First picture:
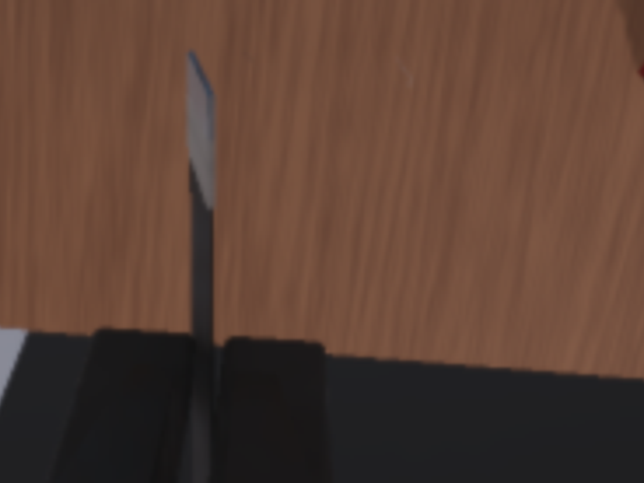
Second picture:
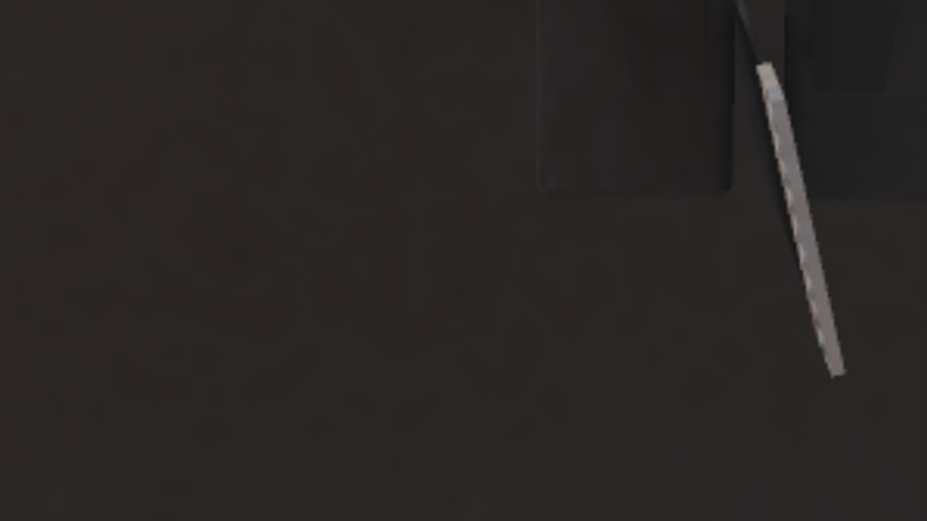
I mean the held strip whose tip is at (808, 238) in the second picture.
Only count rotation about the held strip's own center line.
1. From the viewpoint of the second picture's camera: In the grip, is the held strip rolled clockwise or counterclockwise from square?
Counterclockwise

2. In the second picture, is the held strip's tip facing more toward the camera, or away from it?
Toward

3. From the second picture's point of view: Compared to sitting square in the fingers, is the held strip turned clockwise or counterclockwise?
Counterclockwise
